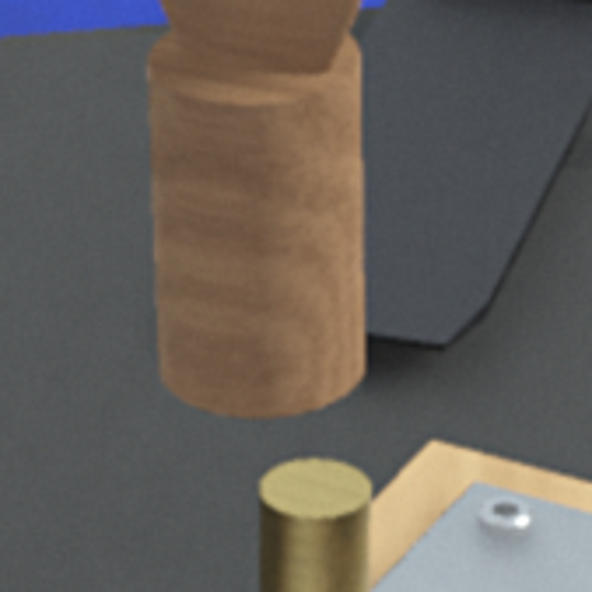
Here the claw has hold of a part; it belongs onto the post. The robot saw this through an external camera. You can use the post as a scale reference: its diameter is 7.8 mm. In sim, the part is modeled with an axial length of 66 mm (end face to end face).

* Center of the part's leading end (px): (261, 369)
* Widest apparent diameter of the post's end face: 111 px
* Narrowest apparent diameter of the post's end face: 58 px
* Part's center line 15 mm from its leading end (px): (256, 177)
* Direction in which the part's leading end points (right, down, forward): [0.08, 0.86, 0.50]
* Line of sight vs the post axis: 58°
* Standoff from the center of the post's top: 10.6 mm
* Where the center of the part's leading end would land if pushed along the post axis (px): (260, 499)
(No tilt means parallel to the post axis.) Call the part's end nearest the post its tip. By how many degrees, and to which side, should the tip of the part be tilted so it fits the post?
2° to the left
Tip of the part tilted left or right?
Right
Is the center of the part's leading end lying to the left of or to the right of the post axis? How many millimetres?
3.9 mm left
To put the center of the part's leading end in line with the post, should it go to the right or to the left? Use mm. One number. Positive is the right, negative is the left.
3.9
